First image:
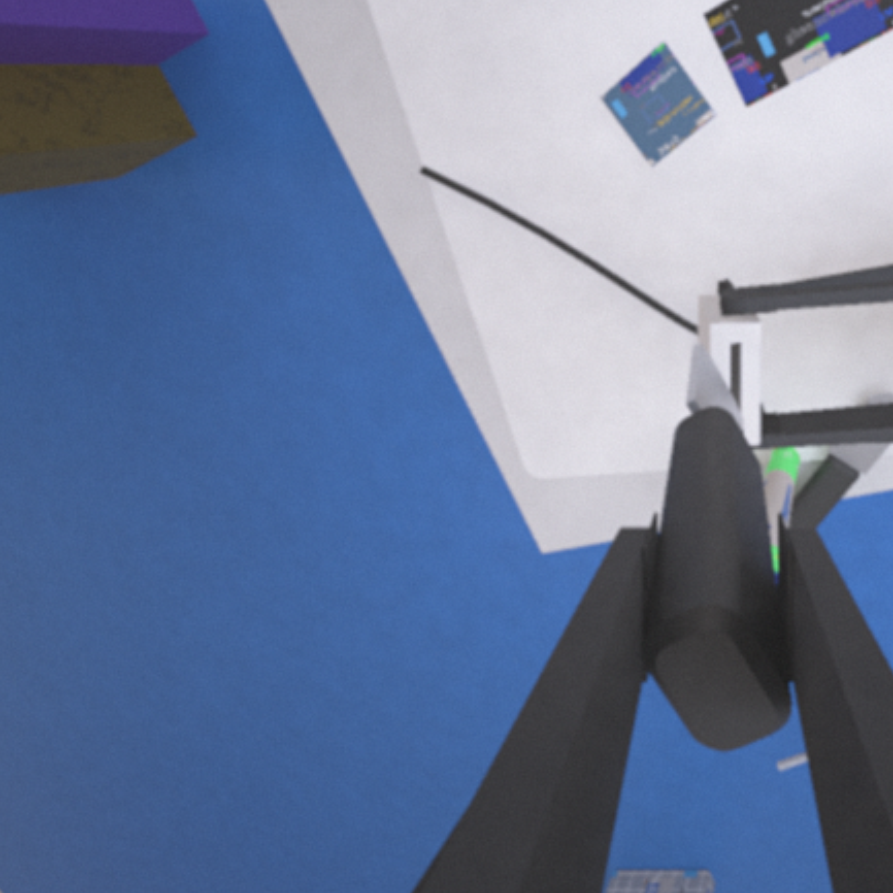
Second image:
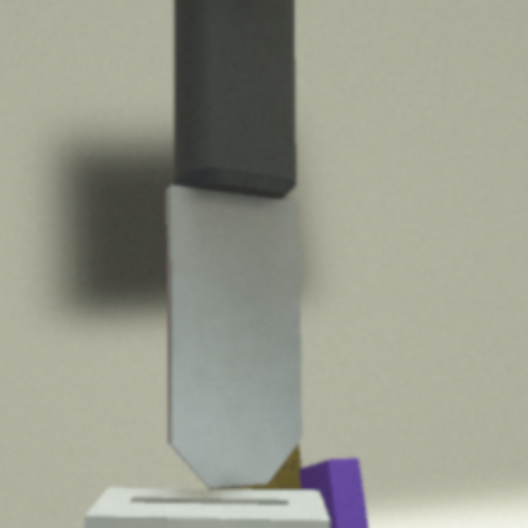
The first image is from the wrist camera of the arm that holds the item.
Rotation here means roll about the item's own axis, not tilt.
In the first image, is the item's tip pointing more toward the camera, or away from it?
away

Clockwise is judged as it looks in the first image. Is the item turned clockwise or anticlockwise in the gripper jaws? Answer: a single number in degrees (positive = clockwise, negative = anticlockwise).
-28

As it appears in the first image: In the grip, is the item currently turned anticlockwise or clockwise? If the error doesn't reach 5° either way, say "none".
anticlockwise

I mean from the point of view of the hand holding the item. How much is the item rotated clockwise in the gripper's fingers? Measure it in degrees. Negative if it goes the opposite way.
-28
